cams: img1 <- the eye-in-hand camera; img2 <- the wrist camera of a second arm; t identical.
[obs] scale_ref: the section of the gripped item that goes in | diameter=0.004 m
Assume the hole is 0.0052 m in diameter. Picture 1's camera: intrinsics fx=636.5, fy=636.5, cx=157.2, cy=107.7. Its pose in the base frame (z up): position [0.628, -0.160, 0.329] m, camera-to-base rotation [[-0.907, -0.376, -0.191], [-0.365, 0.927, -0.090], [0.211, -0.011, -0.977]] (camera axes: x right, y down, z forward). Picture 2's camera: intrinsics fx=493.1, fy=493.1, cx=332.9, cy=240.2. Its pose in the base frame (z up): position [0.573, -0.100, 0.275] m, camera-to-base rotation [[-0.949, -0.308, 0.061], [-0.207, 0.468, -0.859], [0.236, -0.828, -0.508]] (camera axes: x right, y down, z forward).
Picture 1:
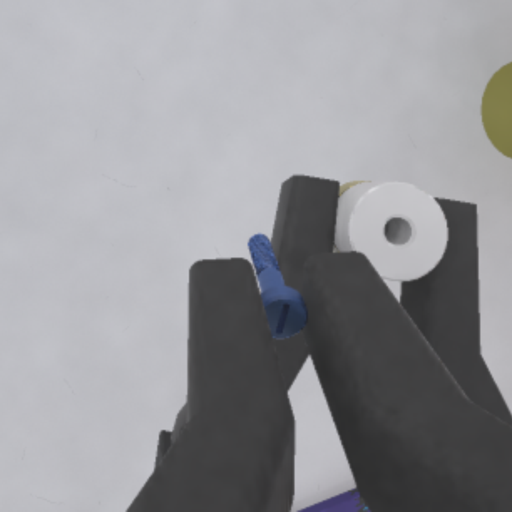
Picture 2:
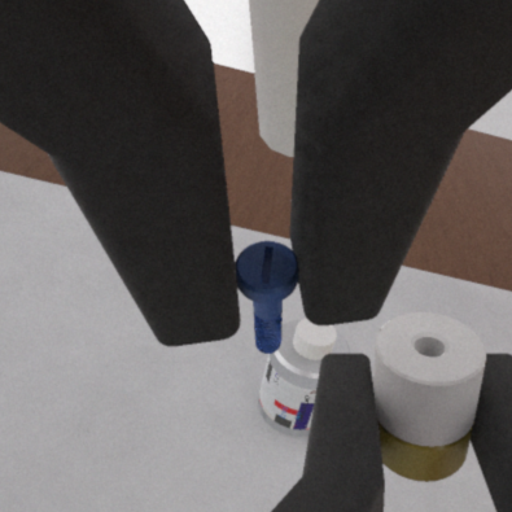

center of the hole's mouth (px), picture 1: [398, 231]
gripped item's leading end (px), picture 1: [258, 242]
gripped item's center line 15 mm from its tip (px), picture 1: [274, 294]
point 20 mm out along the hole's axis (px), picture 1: [446, 243]
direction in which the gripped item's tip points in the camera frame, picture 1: [-0.02, -0.33, 0.95]
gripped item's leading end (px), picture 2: [268, 342]
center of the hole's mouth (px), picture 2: [430, 343]
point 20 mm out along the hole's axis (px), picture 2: [442, 238]
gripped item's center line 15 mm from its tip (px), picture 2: [267, 291]
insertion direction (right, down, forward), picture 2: [0.00, 0.88, 0.48]
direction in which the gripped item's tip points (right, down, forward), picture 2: [-0.10, 0.60, 0.79]
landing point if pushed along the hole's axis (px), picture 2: [270, 368]
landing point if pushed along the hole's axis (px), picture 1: [254, 239]
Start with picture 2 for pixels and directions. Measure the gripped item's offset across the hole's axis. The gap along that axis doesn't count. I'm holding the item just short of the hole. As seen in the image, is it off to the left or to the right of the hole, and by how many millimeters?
To the left, 26 mm
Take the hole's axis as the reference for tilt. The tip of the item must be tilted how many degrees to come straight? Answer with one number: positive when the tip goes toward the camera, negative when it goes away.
+24°
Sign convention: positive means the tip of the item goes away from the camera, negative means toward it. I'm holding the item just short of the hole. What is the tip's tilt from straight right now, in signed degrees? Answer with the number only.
24
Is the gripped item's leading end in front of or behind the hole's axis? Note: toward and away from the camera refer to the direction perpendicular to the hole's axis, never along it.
in front
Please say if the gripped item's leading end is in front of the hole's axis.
yes
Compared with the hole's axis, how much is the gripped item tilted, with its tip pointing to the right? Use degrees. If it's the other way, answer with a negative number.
-7
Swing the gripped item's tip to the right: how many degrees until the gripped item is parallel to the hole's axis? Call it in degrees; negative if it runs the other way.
7
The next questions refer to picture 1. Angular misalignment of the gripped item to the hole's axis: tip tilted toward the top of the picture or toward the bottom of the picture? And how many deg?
25° up
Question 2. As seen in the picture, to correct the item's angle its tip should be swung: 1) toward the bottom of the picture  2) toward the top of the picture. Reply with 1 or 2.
1
